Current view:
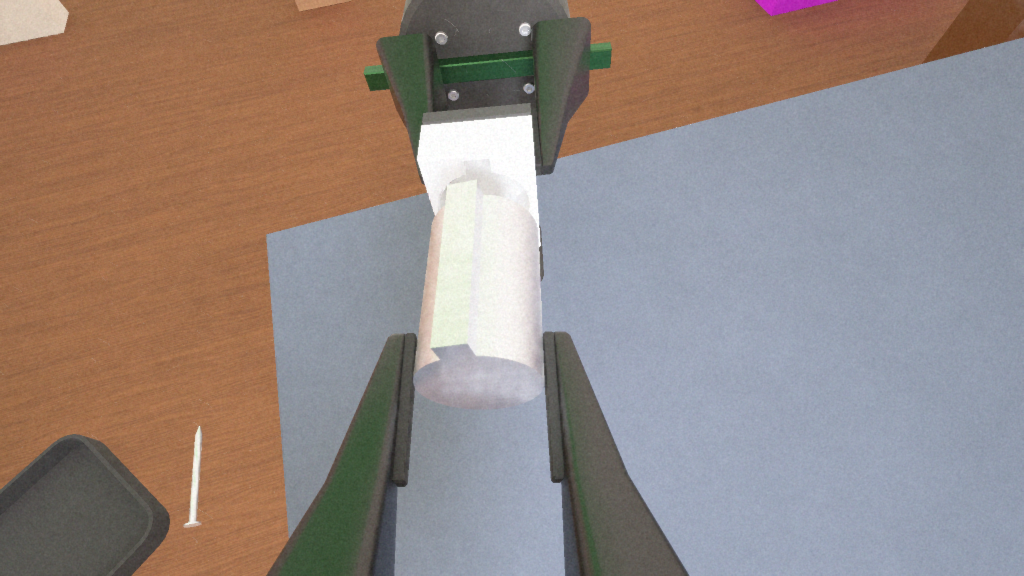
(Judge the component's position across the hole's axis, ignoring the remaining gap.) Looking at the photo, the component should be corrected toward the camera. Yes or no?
No
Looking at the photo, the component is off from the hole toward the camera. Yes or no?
Yes
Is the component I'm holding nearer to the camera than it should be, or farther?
It's nearer than it should be.
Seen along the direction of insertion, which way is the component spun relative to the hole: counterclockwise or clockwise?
It's spun counterclockwise.
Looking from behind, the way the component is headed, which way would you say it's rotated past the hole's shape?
Counterclockwise.
